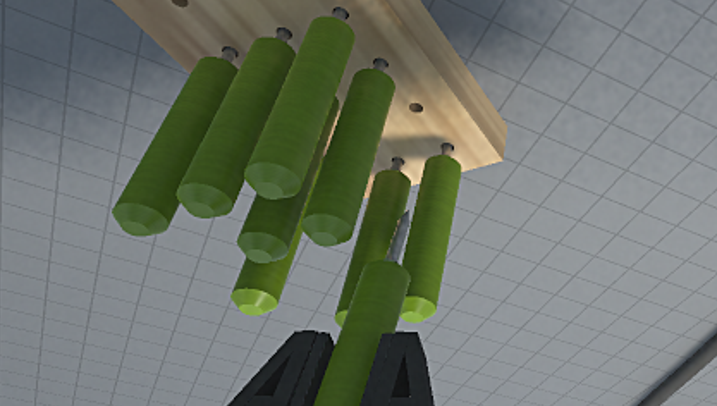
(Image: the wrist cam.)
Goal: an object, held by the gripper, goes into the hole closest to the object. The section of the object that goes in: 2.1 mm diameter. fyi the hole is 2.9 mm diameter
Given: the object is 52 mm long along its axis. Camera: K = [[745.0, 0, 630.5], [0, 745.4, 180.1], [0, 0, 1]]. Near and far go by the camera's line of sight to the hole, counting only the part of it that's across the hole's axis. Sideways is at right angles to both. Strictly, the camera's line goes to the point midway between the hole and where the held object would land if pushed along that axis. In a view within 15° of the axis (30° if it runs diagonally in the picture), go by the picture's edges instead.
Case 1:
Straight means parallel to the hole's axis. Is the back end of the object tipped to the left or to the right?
left
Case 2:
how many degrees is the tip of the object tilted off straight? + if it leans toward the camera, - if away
-5°
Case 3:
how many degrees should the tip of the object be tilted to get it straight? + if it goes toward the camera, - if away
+5°
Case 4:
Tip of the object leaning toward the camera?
No
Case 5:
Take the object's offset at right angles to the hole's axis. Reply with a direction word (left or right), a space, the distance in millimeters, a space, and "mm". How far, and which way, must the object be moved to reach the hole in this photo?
left 3 mm
